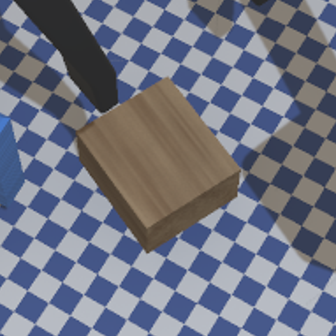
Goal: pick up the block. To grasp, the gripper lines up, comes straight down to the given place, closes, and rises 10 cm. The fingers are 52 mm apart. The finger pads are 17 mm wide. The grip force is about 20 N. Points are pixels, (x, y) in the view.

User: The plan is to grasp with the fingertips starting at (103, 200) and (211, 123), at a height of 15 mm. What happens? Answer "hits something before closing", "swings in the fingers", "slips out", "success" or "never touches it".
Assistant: success
